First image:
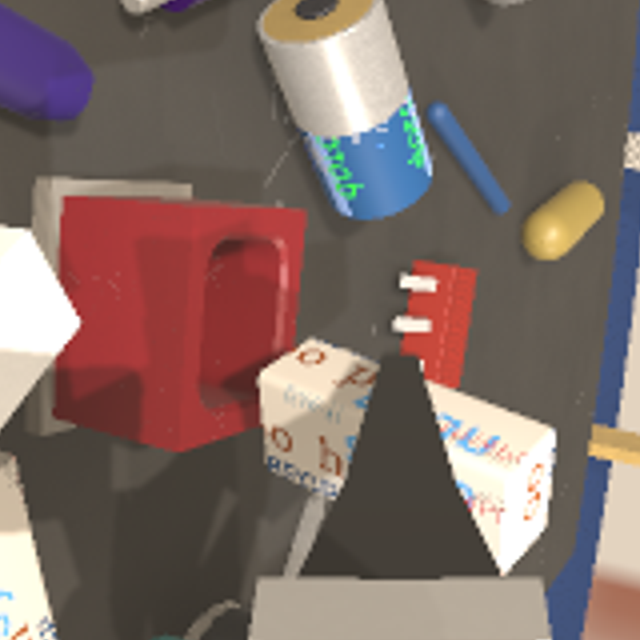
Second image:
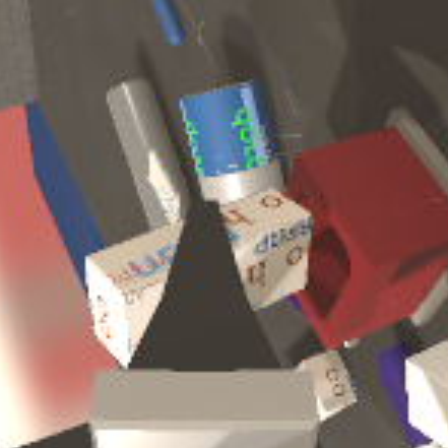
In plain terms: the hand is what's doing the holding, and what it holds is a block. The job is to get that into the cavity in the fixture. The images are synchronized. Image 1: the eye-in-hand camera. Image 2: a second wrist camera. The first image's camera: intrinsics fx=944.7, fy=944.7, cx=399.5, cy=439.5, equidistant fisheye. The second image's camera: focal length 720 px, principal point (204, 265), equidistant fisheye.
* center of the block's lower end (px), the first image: (290, 403)
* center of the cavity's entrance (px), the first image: (245, 322)
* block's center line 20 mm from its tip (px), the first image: (393, 447)
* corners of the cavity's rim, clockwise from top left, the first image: (212, 240), (288, 238), (275, 393), (200, 414)
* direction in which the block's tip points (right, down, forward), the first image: [-0.82, -0.34, 0.46]
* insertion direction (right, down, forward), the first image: [-0.90, -0.21, 0.38]
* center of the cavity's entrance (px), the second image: (313, 257)
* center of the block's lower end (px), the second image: (287, 237)
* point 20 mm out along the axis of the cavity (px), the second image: (234, 285)
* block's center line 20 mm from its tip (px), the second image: (208, 271)
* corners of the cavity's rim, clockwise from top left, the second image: (303, 184), (353, 263), (321, 324), (279, 252)
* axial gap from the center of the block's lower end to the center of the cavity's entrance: 9.1 mm
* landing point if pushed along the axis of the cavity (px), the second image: (324, 225)
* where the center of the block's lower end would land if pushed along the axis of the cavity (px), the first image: (242, 393)
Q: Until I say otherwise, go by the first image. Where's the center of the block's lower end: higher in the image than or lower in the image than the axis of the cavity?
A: lower
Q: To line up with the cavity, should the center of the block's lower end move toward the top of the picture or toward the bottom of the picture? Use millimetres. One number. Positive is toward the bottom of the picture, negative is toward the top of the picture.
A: -11.2
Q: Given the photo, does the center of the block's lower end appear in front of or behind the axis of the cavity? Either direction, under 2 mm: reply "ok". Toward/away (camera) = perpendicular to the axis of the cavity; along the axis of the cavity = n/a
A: behind
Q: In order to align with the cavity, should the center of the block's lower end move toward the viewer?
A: yes
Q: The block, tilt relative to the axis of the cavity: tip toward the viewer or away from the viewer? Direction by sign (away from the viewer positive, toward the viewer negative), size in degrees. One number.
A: +6
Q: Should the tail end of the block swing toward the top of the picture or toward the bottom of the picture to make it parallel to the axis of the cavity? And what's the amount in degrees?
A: 8° up
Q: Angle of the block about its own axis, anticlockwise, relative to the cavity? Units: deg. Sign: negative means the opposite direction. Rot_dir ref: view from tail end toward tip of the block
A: +22
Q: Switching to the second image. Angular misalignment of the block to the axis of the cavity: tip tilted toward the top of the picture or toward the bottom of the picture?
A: up
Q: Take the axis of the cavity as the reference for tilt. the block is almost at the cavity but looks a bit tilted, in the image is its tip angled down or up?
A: its tip is angled up.
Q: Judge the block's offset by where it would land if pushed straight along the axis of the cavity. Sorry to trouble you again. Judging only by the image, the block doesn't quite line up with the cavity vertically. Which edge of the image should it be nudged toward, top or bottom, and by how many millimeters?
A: Bottom, 5.8 mm
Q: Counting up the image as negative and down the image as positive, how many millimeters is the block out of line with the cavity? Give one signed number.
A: -5.8 mm
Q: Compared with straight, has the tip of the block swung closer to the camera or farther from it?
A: farther
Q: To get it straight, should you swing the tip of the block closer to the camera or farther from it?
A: closer
